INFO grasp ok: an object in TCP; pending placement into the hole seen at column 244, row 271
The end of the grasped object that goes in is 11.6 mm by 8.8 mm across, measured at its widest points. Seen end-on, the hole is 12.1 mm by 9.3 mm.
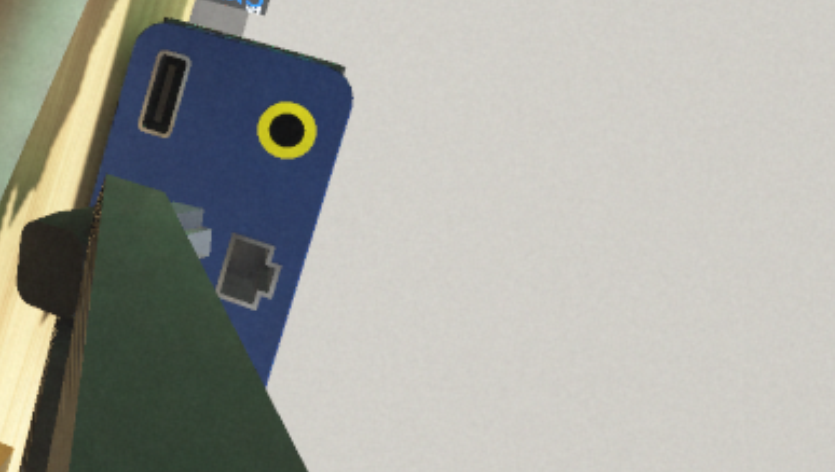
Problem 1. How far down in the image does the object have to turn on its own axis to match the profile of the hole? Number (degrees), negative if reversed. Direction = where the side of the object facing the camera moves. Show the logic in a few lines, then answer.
Across its tip, its midline runs from (183, 265) to (189, 205)
Matched to the hole, that would run from (178, 263) to (194, 206)
So it's rolled about 11° up in the image
Answer: 11
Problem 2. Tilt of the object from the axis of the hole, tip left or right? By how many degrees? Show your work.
Tip at (186, 235)
30 mm back along its center line: (86, 259)
If it were straight, that would be at (165, 286)
The difference has a component of 85.5 px left
At about 6.48 px/mm, that's 85.5 / 6.48 = 13.2 mm
Its tail end leans asin(13.2 / 30) = 26° that way, so its tip points right
Answer: Right, 26°
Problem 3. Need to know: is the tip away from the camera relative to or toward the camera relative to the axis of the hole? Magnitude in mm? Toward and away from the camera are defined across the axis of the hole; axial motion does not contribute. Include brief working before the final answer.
Tip at (186, 235), hole at (244, 271)
Gap along the axis ≈ 13.5 mm
Pushed straight in, it lands at (193, 218)
Its miss has a component of 37.0 px toward the camera
Scale that way ≈ 4.75 px/mm
Offset = 37.0 / 4.75 = 7.8 mm
Answer: Toward, 7.8 mm
